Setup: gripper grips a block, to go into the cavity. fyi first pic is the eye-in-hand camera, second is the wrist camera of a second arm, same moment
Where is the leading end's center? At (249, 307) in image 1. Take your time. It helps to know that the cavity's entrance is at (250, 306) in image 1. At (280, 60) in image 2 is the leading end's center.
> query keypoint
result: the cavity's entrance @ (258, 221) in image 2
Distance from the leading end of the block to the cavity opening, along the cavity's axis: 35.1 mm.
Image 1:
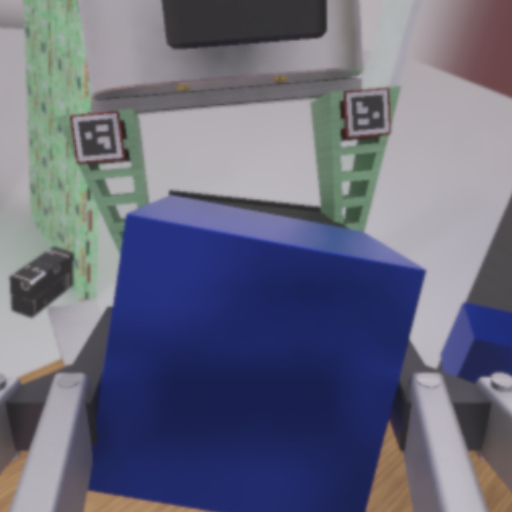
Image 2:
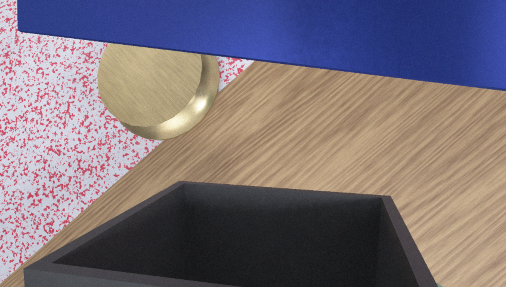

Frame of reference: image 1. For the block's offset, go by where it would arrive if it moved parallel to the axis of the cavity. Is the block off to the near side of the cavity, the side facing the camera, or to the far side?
near

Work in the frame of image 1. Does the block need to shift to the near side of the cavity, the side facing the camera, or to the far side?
far

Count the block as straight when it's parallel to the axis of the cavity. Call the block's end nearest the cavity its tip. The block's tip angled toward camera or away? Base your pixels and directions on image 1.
away

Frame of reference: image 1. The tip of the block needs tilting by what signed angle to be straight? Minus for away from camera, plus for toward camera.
+6°

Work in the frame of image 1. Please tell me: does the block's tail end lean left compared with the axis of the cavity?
yes

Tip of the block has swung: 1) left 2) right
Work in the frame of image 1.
2

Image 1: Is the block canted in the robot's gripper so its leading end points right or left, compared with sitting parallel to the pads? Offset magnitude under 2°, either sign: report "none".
none

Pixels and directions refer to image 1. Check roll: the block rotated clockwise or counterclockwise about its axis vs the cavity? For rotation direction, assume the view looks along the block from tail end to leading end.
clockwise

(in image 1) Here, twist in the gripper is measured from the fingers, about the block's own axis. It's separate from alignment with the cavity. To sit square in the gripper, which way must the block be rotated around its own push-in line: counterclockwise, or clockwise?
It must be rotated counterclockwise, by 11 degrees.

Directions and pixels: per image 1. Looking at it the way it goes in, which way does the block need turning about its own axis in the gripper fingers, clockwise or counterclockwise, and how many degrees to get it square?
11° counterclockwise
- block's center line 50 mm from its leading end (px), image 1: (249, 360)
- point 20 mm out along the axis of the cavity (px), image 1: (256, 325)
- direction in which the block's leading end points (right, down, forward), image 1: [0.00, -0.20, 0.98]
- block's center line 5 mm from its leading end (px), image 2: (284, 32)
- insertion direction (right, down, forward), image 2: [-0.02, 0.99, 0.13]
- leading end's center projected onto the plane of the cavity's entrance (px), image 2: (275, 242)
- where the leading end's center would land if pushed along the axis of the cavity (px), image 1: (239, 277)

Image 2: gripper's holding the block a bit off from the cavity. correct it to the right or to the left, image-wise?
to the left
